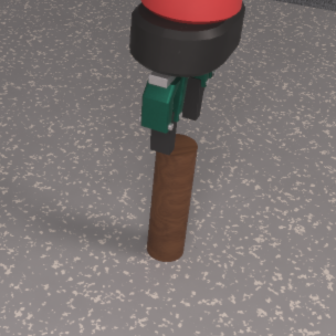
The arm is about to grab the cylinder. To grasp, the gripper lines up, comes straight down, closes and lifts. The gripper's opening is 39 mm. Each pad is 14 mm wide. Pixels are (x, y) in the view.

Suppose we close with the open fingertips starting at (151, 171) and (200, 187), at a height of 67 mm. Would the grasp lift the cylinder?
Yes
